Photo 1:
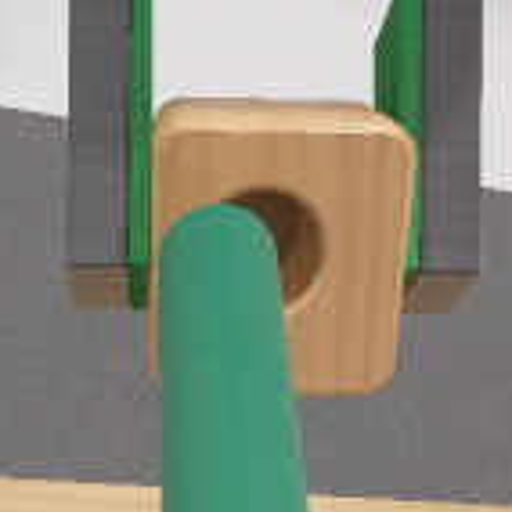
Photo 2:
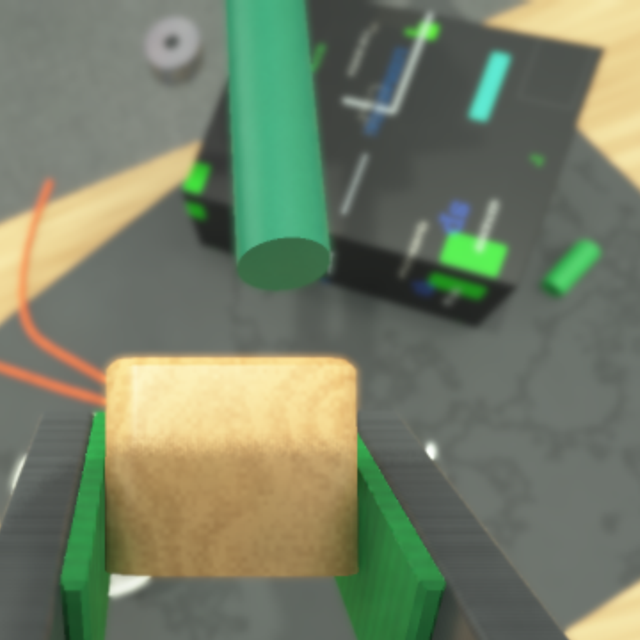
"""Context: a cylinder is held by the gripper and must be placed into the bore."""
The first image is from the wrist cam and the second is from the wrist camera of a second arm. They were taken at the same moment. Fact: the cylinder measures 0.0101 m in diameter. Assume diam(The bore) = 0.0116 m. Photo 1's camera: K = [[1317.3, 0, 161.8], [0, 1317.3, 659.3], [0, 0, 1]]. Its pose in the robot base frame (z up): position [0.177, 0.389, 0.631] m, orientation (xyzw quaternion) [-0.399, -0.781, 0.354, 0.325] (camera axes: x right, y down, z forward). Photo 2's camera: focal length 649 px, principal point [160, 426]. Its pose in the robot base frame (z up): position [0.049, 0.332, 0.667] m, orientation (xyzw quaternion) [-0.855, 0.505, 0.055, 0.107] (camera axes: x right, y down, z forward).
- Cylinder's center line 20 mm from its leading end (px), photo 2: [273, 122]
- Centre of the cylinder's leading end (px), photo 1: [217, 259]
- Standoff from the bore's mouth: 11.3 mm
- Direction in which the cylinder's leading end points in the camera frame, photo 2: [0.00, 0.94, -0.34]

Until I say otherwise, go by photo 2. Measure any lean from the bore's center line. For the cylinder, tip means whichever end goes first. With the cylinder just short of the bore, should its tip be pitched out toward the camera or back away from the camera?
Back away from the camera
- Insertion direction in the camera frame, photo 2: [0.00, 1.00, -0.04]

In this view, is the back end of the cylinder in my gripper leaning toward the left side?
Yes

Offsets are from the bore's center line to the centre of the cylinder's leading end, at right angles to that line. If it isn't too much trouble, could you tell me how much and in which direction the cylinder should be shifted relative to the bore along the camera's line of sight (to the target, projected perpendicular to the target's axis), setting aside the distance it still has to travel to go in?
1.1 mm away from the camera
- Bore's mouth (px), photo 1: [261, 255]
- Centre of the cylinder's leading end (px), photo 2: [283, 266]
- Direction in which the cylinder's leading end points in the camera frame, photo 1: [0.00, -0.72, 0.69]
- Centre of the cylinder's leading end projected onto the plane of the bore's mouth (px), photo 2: [284, 370]
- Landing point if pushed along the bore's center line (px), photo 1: [211, 233]

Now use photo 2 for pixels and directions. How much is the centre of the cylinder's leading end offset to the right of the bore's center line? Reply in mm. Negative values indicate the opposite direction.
5.0

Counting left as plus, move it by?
5.0 mm
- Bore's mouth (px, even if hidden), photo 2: [237, 372]
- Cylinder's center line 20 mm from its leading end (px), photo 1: [226, 395]
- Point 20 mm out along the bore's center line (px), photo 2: [237, 193]
